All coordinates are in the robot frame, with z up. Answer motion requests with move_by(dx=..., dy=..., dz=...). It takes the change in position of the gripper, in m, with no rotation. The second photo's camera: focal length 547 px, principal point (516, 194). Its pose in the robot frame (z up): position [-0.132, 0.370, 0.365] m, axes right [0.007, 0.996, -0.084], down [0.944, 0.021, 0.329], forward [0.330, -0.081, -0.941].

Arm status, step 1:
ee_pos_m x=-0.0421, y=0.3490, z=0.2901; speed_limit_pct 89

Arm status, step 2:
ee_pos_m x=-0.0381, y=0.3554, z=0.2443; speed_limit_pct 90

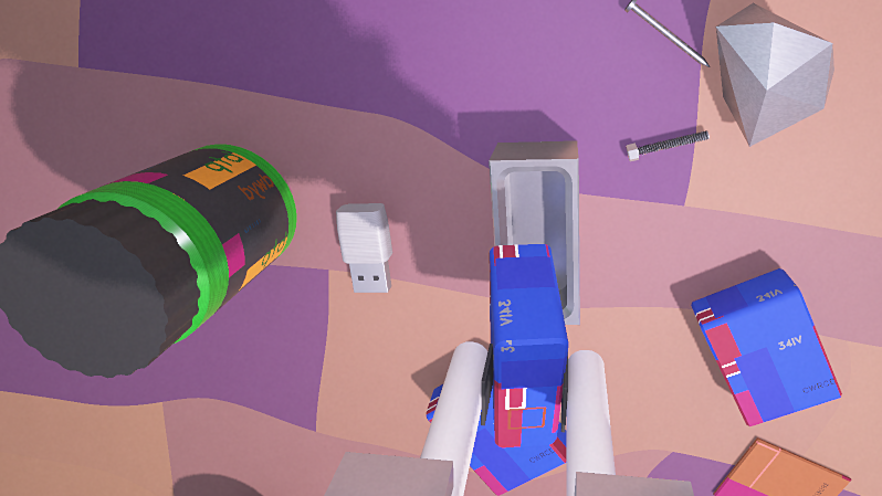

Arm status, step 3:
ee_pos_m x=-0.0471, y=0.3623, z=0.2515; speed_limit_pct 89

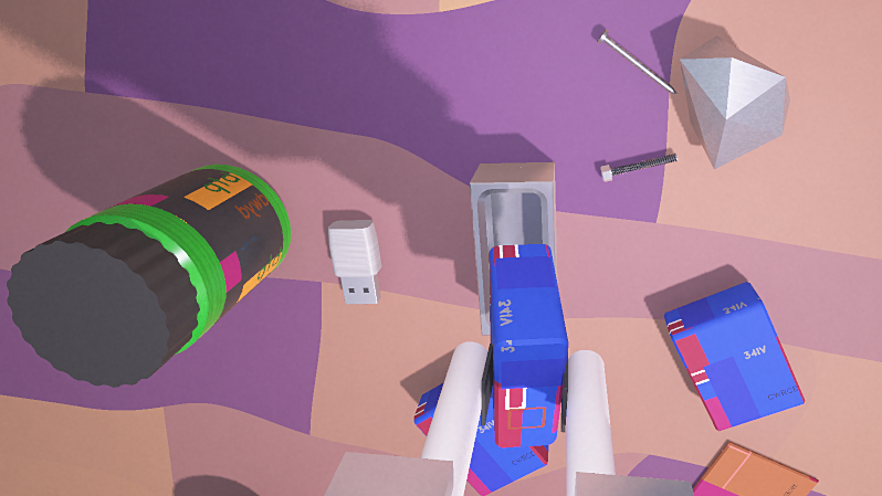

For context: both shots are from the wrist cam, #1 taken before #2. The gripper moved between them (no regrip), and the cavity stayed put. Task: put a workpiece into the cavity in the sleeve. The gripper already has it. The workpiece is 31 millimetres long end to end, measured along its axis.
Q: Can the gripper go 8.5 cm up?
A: move_by(dx=0.0000, dy=0.0000, dz=0.0850)

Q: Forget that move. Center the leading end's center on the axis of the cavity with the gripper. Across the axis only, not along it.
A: move_by(dx=-0.0025, dy=-0.0024, dz=0.0000)

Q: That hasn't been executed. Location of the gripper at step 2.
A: x=-0.0381, y=0.3554, z=0.2443
